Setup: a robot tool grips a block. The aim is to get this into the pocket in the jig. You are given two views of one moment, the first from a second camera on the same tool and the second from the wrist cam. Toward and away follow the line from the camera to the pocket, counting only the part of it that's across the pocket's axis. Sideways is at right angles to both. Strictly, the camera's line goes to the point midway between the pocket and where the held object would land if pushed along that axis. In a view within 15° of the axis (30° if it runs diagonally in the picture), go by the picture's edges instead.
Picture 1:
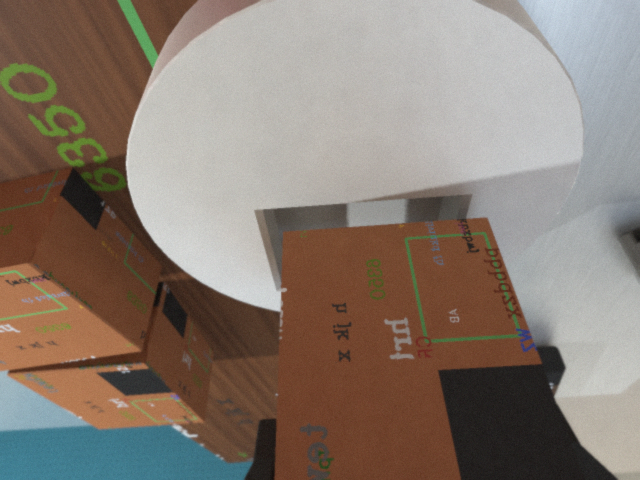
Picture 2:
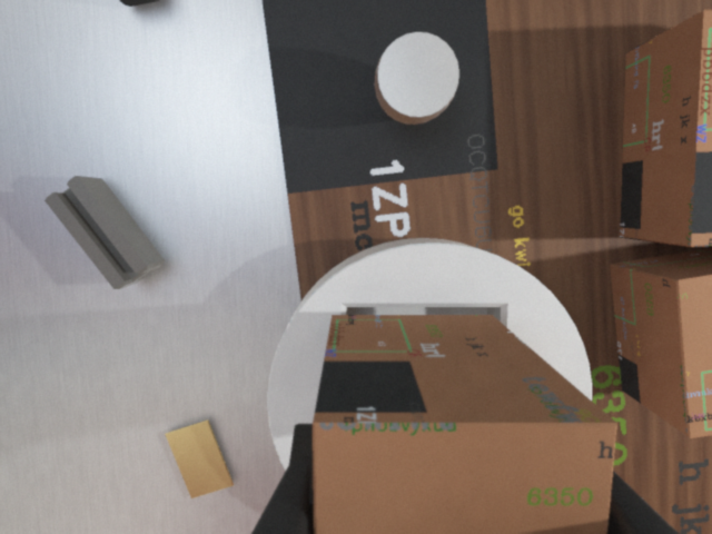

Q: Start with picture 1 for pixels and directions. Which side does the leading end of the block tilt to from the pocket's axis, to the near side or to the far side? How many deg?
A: far side, 1 degree
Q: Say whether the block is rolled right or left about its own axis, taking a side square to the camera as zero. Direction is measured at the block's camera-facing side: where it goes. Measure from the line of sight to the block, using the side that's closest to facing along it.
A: right
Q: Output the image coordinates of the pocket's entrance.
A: (362, 249)
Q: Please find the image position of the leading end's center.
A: (381, 264)
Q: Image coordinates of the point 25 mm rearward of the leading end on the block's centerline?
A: (392, 335)
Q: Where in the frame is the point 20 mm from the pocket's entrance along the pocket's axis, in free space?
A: (368, 301)
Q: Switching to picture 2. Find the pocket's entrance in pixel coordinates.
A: (423, 359)
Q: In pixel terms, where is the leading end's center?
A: (410, 366)
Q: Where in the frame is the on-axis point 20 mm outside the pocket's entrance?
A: (432, 381)
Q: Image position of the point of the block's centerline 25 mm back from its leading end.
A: (421, 397)
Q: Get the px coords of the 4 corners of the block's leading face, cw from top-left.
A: (333, 315), (490, 315), (485, 414), (333, 414)
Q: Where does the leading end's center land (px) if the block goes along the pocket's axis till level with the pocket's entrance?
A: (408, 359)
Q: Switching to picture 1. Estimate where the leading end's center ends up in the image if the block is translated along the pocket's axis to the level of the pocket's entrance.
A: (379, 248)
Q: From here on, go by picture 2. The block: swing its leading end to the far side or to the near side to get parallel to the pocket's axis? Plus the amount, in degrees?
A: far side, 1 degree
